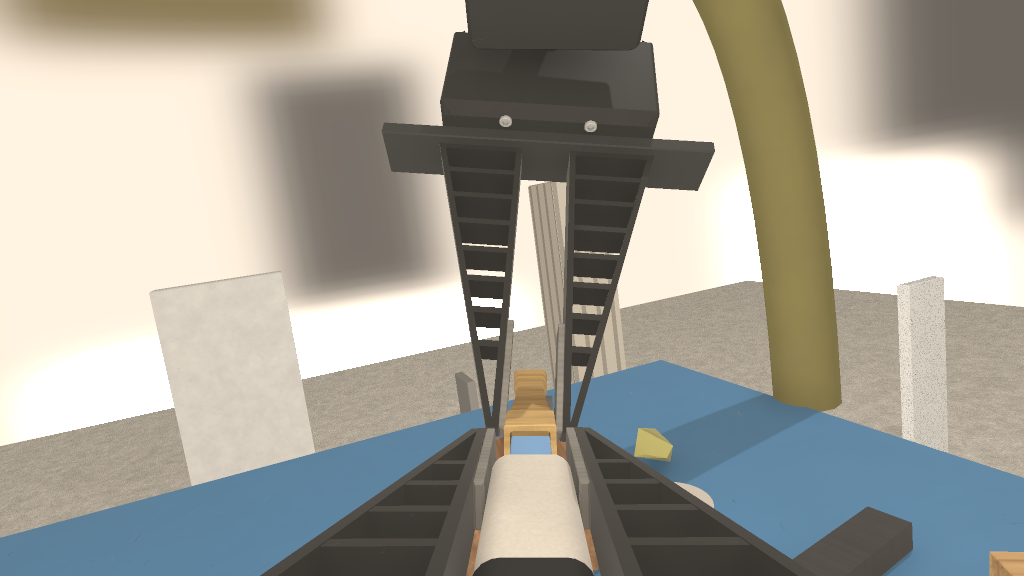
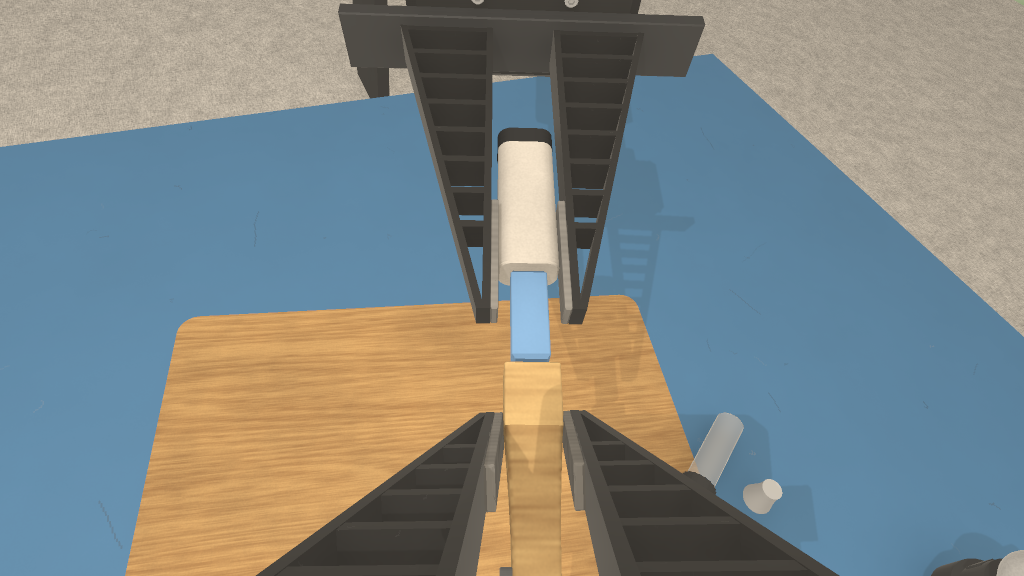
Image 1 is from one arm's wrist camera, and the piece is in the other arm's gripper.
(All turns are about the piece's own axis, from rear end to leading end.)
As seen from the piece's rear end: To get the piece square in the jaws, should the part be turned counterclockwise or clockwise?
counterclockwise
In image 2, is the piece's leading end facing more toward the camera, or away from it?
away
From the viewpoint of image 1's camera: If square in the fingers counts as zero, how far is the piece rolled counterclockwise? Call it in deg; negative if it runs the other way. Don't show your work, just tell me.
5.0
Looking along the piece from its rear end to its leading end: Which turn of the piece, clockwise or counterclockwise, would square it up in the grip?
counterclockwise
